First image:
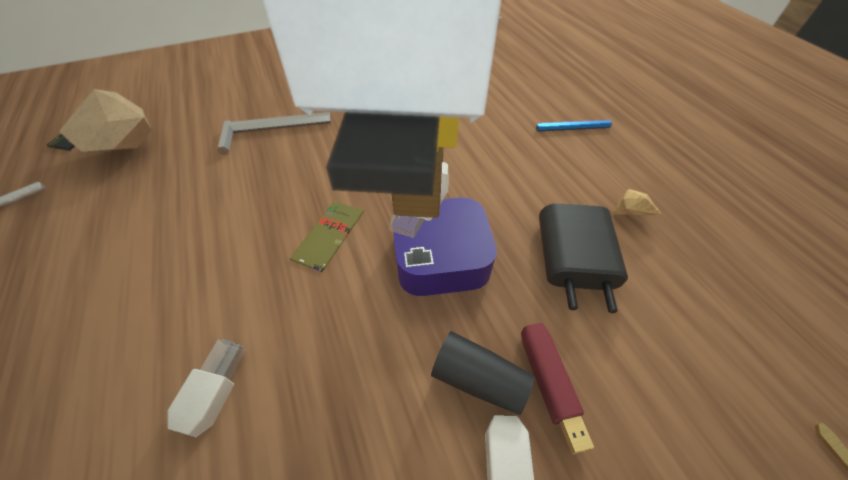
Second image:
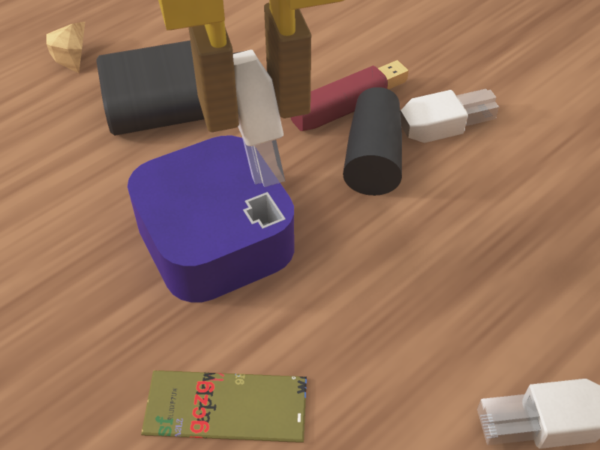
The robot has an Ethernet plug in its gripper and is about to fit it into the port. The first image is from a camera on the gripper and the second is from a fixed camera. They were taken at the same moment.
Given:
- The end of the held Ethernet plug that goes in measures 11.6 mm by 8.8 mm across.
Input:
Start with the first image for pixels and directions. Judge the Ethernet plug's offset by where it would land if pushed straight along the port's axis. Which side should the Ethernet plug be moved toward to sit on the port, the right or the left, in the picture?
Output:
right
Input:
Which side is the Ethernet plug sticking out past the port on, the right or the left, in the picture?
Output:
left
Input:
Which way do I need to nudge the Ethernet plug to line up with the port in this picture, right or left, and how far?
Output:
Right, 7 mm
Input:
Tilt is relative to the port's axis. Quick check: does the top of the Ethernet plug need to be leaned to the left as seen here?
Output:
Yes.
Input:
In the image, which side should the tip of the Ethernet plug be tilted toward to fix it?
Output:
Right
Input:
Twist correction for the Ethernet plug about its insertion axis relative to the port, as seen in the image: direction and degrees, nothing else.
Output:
counterclockwise 12°
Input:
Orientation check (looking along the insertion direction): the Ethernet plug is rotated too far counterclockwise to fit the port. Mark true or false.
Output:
False
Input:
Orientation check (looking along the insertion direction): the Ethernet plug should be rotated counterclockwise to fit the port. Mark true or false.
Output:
True
